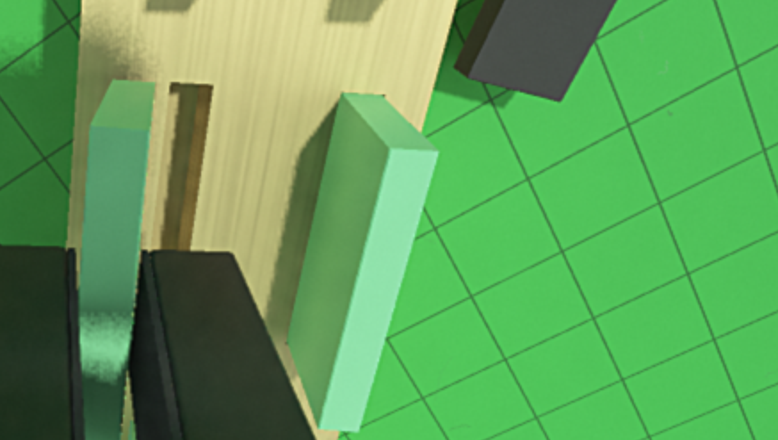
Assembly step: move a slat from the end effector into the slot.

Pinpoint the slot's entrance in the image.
(174, 219)

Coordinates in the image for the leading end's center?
(121, 227)

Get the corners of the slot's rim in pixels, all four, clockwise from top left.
(169, 81), (214, 84), (177, 337), (140, 334)

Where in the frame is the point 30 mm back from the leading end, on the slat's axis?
(108, 301)

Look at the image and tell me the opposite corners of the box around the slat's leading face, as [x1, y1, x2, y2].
[91, 79, 155, 359]

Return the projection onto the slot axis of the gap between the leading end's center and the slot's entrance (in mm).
7.6 mm

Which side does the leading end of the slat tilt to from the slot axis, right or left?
Right

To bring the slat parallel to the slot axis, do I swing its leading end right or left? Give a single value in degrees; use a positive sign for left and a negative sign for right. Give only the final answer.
+3

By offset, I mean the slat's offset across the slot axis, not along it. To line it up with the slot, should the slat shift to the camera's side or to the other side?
the other side

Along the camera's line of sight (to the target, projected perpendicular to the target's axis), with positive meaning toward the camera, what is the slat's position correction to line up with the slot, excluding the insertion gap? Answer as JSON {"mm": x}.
{"mm": -3.2}

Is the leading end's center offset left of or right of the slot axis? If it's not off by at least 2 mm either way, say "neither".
Left

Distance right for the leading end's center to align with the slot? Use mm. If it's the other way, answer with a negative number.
+7.8

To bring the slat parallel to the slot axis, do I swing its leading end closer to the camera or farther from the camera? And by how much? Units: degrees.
Closer, 9 degrees

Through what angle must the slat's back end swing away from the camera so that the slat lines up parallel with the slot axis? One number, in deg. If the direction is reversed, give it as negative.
+9
